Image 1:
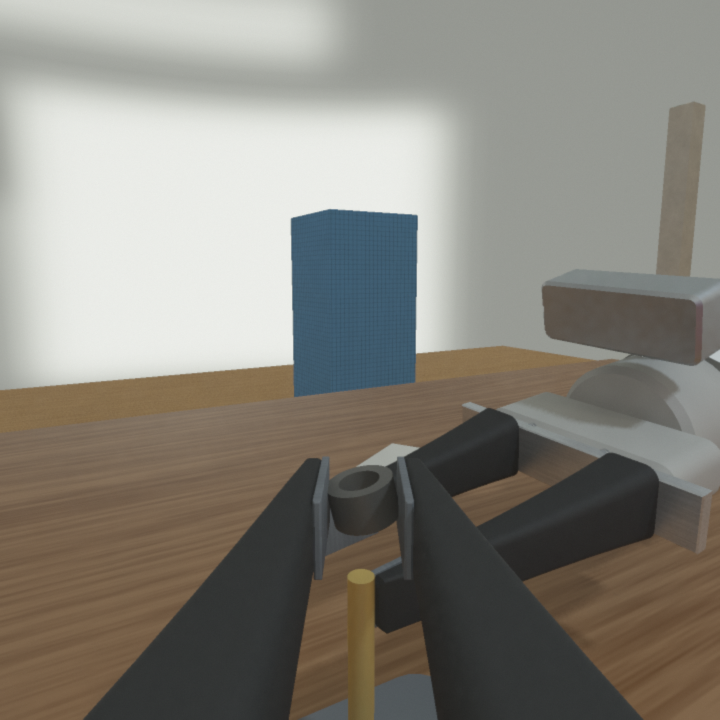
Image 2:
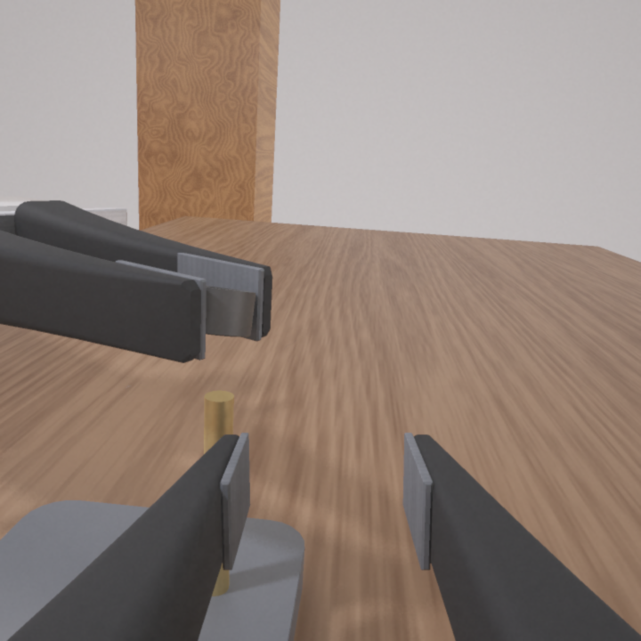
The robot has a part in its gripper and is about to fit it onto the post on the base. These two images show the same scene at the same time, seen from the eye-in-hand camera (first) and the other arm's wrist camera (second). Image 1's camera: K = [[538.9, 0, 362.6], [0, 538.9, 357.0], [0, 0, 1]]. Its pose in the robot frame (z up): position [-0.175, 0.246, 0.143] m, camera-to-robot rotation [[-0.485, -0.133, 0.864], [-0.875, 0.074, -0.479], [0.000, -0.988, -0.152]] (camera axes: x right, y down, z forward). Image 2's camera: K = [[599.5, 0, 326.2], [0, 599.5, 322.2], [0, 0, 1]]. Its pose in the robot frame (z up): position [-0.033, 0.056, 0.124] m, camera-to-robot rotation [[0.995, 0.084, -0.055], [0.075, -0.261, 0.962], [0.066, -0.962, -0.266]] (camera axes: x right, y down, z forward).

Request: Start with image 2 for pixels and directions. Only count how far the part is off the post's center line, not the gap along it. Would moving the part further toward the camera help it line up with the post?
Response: No
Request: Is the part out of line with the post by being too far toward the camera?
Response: Yes
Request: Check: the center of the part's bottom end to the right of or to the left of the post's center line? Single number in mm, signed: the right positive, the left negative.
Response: -2
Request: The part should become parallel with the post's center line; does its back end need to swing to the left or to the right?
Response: left
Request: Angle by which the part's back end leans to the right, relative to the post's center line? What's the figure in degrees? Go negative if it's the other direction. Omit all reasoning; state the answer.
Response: +6
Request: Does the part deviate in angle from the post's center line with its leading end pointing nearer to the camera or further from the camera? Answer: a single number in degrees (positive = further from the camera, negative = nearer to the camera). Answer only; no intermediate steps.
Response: -11
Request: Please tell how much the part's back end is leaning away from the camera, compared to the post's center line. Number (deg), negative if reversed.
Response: +11
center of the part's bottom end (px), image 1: [367, 517]
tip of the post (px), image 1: [361, 576]
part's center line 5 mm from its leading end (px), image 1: [363, 499]
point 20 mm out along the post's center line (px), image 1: [361, 501]
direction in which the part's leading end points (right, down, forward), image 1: [0.21, 0.95, 0.21]
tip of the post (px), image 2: [219, 396]
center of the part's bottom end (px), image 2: [213, 331]
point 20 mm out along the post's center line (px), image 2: [220, 314]
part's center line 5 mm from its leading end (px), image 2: [216, 309]
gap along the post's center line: 16 mm
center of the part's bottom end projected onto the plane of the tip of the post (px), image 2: [212, 397]
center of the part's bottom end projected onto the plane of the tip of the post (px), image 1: [367, 577]
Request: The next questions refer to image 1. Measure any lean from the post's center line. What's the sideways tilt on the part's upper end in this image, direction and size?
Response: Left, 12°
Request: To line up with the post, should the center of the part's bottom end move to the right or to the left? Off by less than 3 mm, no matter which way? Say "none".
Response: none
